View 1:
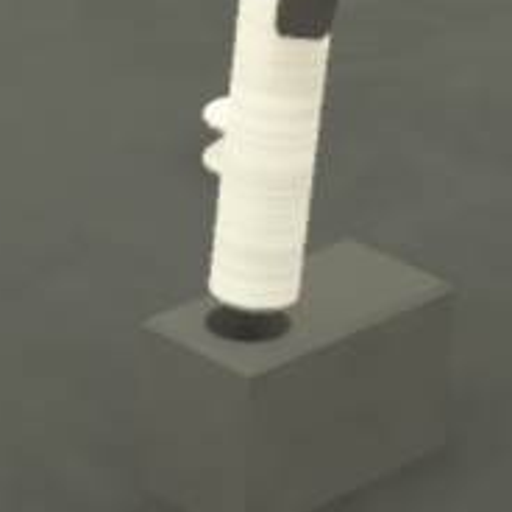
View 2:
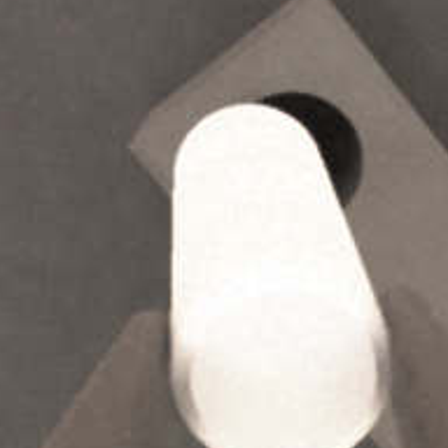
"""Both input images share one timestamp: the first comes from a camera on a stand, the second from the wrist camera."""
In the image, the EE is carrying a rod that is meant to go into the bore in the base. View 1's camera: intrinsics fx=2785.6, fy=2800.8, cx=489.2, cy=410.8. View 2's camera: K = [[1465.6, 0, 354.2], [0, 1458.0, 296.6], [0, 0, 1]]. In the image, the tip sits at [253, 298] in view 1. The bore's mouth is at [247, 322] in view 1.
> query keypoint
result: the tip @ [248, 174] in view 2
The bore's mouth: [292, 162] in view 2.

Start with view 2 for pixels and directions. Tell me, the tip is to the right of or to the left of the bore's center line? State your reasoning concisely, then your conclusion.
Tip at [248, 174], bore at [292, 162]
Gap along the axis ≈ 9.6 mm
Pushed straight in, it lands at [249, 164]
Its miss has a component of 43.3 px to the left
Scale that way ≈ 6.77 px/mm
Offset = 43.3 / 6.77 = 6.4 mm
Answer: left
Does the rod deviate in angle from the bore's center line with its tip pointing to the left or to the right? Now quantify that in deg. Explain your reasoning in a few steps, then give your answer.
Tip at [248, 174]
50 mm back along its center line: [267, 284]
If it were straight, that would be at [239, 247]
The difference has a component of 27.3 px to the right
At about 9.19 px/mm, that's 27.3 / 9.19 = 3.0 mm
Its tail end leans asin(3.0 / 50) = 3° that way, so its tip points to the left
Answer: left, 3 deg
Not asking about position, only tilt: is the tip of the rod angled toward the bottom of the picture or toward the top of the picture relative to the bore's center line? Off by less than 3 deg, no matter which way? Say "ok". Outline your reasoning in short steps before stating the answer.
Tip at [248, 174]
50 mm back along its center line: [267, 284]
If it were straight, that would be at [239, 247]
The difference has a component of 38.1 px toward the bottom of the picture
At about 8.9 px/mm, that's 38.1 / 8.9 = 4.3 mm
Its tail end leans asin(4.3 / 50) = 5° that way, so its tip points toward the top of the picture
Answer: up
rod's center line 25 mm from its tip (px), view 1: [264, 197]
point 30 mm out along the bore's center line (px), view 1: [251, 207]
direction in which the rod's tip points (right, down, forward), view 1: [-0.14, 0.91, 0.40]
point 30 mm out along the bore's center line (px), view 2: [295, 197]
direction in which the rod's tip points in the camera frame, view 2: [-0.11, -0.32, 0.94]
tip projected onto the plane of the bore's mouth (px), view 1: [251, 334]
